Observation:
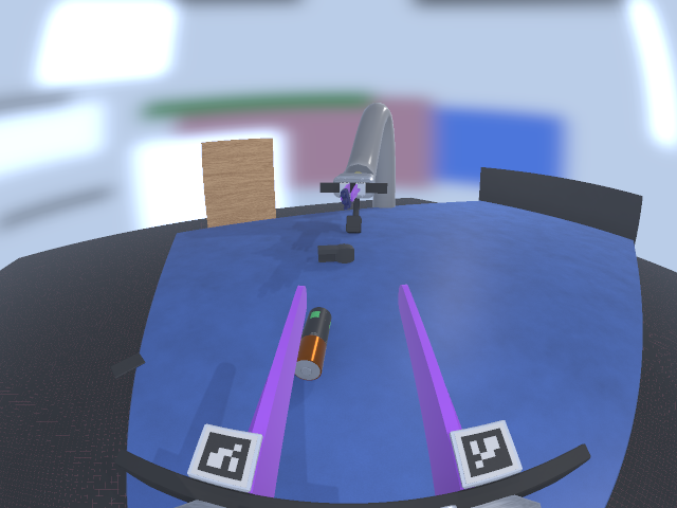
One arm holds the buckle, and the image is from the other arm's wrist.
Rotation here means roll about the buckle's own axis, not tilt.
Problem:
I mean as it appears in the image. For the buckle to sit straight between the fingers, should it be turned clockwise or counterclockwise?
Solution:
clockwise
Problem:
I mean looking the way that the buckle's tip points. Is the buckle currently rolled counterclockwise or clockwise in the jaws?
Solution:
clockwise
